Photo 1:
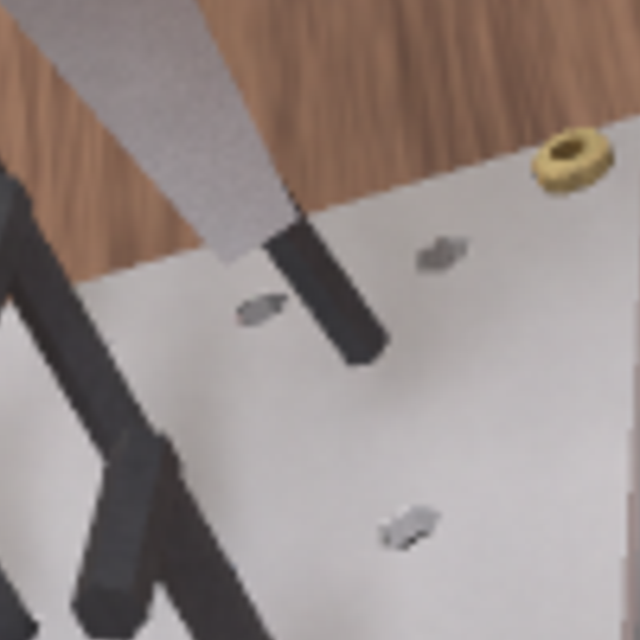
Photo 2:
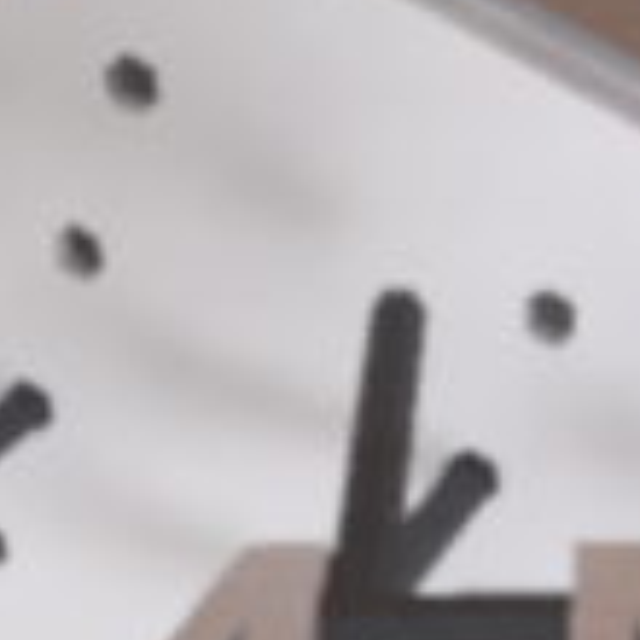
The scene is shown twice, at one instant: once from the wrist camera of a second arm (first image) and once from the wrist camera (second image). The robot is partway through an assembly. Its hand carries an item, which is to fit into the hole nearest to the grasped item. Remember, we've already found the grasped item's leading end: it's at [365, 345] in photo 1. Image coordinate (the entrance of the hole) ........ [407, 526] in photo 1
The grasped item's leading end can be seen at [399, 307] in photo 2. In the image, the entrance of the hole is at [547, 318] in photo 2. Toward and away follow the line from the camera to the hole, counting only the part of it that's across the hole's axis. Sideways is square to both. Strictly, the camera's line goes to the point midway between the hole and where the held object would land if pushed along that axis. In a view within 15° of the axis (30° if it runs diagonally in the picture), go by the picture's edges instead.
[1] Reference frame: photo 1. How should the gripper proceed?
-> Swing the item's back end 7° to the right and 19° away from the viewer, pivoting on its tip. Turn it 24° clockwise, as seen from its back end. Move the item 2.9 mm to the left and 7.7 mm toward the viewer. Then guide it straight in.
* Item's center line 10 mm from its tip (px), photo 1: [299, 252]
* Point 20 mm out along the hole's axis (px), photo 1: [280, 273]
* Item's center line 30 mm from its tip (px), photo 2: [362, 587]
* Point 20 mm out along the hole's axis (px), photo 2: [445, 437]
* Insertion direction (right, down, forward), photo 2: [0.29, -0.46, 0.84]
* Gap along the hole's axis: 9.1 mm
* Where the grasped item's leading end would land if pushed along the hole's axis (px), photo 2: [448, 259]
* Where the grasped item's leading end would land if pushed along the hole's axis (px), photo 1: [418, 455]
